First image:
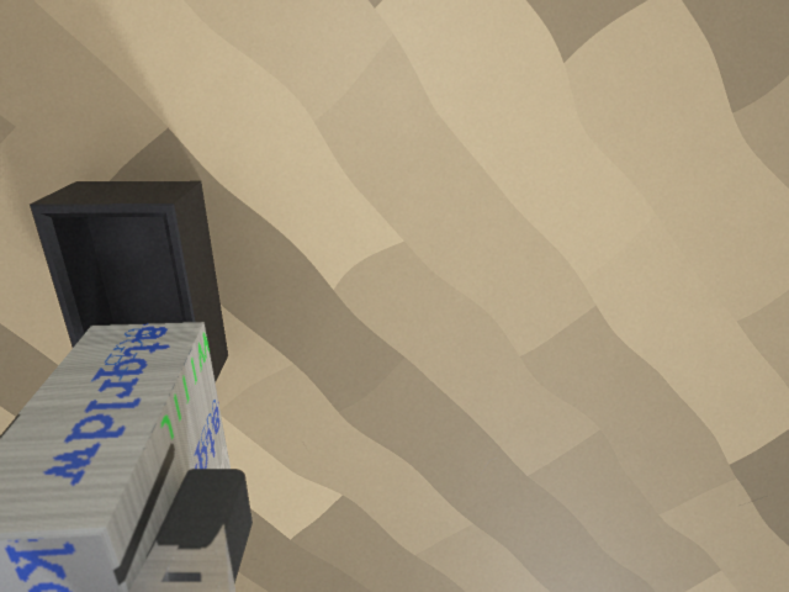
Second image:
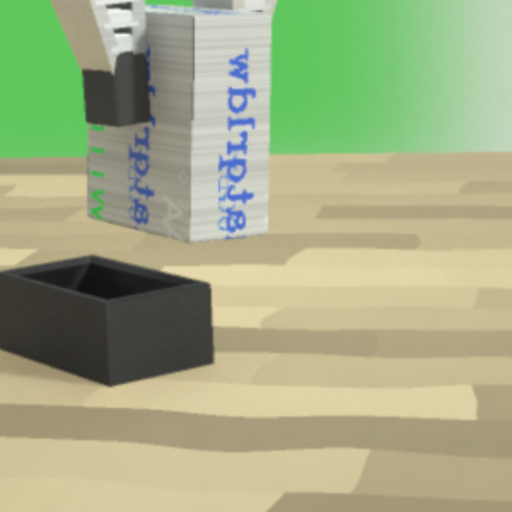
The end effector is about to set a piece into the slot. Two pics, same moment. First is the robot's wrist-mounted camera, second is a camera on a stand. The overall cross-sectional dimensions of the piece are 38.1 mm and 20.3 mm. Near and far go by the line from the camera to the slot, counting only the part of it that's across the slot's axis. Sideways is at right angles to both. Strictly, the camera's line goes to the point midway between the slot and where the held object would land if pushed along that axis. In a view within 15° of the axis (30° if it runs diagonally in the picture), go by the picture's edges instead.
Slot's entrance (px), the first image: [126, 309]
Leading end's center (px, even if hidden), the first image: [168, 404]
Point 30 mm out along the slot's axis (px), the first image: [46, 396]
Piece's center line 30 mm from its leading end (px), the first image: [110, 527]
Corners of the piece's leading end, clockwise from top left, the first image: [96, 326], [202, 323], [229, 469], [139, 474]
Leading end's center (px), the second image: [174, 226]
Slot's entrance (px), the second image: [99, 276]
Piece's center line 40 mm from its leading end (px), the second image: [177, 42]
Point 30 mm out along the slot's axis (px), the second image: [92, 142]
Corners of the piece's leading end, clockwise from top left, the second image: [90, 218], [160, 211], [263, 235], [190, 243]
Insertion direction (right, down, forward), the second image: [0.05, 0.99, 0.11]
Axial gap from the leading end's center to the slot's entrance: 11.8 mm
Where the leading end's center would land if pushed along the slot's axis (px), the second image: [177, 279]
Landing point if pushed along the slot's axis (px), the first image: [187, 371]
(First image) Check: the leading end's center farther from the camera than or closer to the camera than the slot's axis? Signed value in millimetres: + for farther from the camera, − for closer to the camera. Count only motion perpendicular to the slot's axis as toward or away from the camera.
5.6
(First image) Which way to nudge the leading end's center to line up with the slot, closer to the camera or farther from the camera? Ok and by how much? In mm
Closer, 5.6 mm
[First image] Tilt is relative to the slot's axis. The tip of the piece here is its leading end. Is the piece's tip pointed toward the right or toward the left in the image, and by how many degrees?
Toward the left, 3°
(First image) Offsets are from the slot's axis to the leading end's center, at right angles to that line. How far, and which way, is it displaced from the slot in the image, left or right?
17.6 mm right
